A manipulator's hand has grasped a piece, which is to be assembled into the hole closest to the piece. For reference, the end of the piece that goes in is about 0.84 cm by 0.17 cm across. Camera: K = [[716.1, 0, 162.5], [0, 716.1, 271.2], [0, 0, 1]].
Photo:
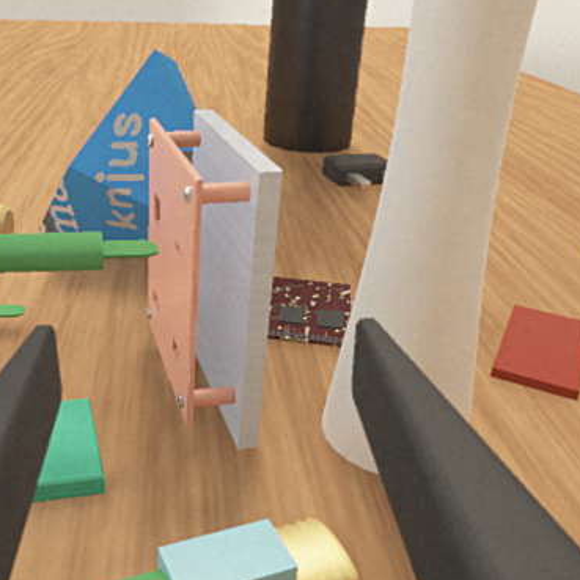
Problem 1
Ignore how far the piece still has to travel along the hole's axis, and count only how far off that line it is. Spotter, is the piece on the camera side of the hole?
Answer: Yes
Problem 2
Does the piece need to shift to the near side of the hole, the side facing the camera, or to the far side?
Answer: far
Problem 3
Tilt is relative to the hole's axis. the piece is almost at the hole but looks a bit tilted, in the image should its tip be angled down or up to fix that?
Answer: its tip should be angled up.
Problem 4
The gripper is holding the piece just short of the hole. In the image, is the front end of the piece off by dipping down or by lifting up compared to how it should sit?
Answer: down
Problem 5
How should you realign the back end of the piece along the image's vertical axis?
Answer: Tilt it down
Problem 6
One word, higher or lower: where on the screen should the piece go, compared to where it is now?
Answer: lower
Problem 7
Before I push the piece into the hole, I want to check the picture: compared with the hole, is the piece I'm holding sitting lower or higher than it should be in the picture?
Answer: higher
